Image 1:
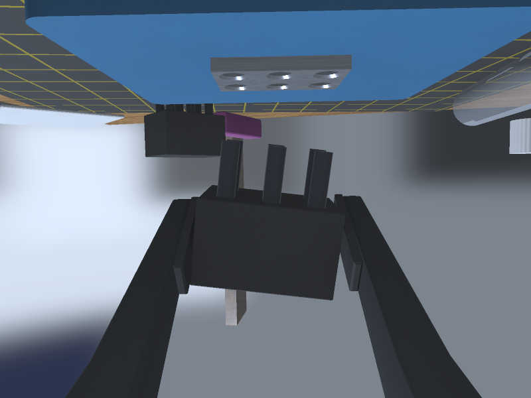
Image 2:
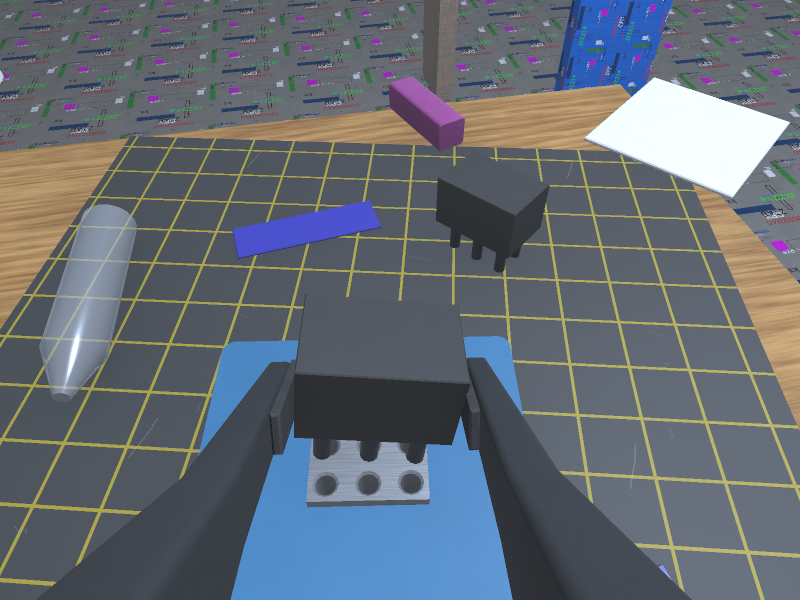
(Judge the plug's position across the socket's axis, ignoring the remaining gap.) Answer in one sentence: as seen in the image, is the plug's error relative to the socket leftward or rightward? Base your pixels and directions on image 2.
Its error is rightward.
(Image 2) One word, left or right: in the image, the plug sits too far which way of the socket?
right
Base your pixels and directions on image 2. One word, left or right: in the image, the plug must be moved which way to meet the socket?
left
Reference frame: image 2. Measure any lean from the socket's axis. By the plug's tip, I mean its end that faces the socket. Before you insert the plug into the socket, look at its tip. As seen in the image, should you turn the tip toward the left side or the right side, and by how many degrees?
The right side, 8 degrees
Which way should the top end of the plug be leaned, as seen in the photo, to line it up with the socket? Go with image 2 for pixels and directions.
Left
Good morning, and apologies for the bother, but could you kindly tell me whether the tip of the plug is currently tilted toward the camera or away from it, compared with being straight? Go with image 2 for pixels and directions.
Toward
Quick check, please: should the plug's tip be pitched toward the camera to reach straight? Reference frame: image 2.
No
